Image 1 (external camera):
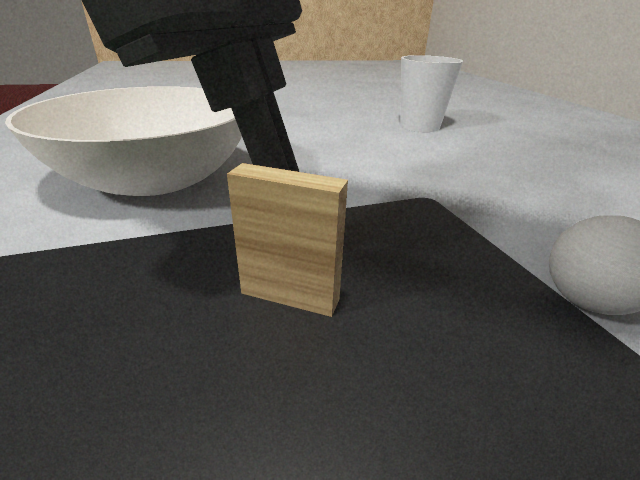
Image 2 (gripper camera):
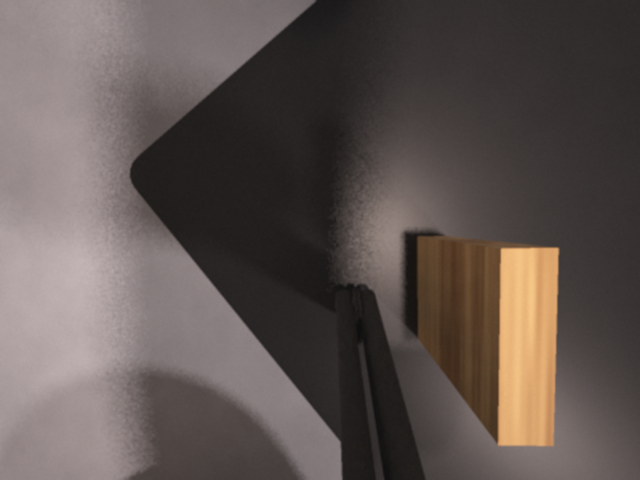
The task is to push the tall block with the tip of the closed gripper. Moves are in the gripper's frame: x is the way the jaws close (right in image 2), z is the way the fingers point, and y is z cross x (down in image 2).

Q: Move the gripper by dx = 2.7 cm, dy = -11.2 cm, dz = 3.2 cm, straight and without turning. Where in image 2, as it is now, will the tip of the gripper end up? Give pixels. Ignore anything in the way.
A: [413, 39]

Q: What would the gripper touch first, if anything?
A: Nothing

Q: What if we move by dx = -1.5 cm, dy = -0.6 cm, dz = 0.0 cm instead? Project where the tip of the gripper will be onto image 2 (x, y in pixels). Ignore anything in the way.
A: [324, 295]

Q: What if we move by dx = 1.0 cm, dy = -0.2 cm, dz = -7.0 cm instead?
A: [421, 466]
